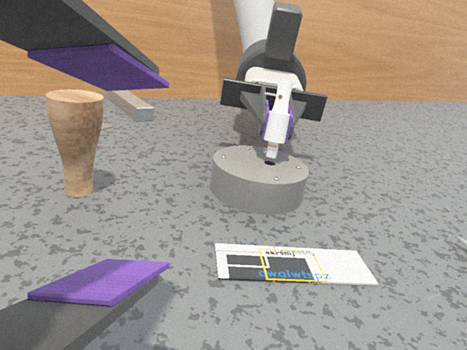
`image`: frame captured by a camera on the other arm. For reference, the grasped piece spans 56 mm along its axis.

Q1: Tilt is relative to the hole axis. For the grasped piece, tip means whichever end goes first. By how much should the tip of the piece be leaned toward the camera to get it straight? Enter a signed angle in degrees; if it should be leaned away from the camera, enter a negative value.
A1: -10°

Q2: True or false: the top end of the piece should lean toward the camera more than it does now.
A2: True
